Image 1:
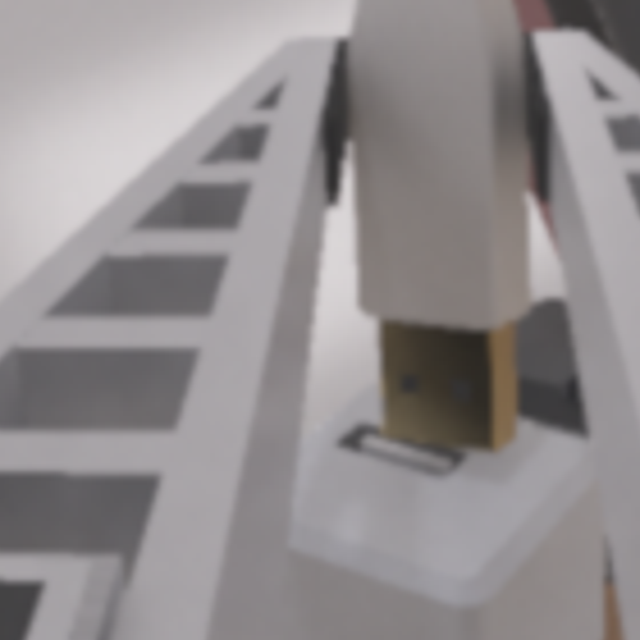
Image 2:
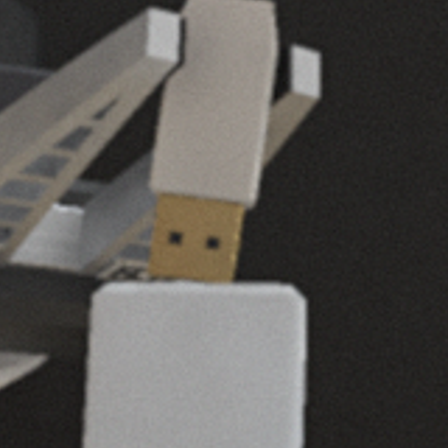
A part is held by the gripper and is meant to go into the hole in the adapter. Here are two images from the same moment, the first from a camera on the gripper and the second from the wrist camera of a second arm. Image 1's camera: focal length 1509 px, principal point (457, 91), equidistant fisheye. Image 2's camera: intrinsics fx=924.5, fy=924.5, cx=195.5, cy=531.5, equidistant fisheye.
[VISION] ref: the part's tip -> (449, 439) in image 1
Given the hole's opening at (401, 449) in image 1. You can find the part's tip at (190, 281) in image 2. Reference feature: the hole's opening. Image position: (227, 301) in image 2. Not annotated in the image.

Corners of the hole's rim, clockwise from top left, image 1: (332, 444), (360, 420), (471, 453), (444, 480)
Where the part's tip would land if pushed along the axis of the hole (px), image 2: (189, 301)
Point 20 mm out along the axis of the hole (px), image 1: (391, 262)
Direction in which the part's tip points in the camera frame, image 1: [0.04, 0.99, 0.10]
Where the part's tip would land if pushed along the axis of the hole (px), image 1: (450, 465)
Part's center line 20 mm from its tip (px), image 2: (210, 145)
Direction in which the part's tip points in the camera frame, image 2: [-0.14, 0.96, 0.22]

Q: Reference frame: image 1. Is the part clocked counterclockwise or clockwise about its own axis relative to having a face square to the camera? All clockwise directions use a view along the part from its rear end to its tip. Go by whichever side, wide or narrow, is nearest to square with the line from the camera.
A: Clockwise

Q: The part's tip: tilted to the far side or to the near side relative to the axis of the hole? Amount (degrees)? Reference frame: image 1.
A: Near side, 14°

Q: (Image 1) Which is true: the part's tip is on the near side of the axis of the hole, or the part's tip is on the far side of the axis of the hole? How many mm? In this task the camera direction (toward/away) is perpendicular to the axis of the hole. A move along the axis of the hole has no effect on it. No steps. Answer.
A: Near side, 3 mm

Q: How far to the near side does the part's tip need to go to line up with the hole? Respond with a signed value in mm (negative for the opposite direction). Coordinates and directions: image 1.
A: -3
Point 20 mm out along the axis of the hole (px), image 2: (232, 171)

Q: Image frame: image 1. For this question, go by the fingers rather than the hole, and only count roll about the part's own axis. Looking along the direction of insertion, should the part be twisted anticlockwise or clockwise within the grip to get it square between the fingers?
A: anticlockwise

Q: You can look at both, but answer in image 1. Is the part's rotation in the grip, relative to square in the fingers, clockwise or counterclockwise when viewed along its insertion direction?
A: Clockwise
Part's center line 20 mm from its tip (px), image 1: (441, 227)

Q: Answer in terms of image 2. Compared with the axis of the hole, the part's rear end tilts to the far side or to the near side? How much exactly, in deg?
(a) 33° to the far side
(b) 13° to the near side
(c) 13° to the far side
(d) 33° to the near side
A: b

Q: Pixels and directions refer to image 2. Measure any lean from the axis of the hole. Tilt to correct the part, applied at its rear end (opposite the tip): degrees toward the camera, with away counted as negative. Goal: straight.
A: -13°
